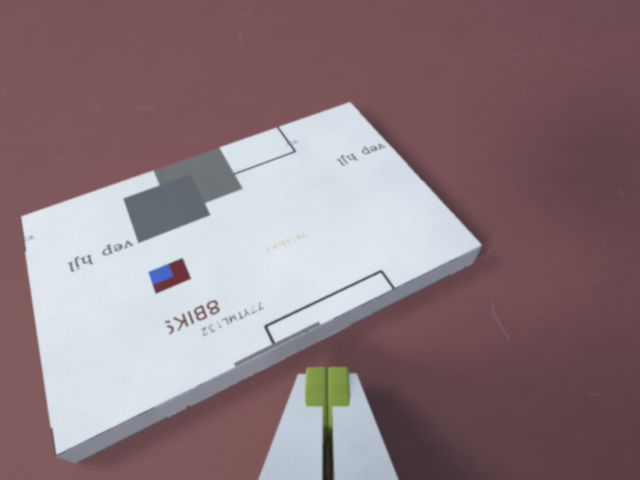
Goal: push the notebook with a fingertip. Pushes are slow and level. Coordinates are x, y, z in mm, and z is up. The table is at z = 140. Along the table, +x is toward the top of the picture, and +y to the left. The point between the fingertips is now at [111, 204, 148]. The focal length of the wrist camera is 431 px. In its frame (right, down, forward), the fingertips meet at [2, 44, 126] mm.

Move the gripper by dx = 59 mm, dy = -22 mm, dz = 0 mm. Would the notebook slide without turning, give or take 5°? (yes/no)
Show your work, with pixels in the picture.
The push goes from [327, 391] to [384, 229].
In the picture, it goes mostly up.
The center of mass is at [245, 240].
The push's line passes right of the center of mass.
Pushing up, right of the center of mass, turns it counterclockwise.
Answer: no

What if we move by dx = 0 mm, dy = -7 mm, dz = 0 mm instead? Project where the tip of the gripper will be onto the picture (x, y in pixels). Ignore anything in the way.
[352, 391]
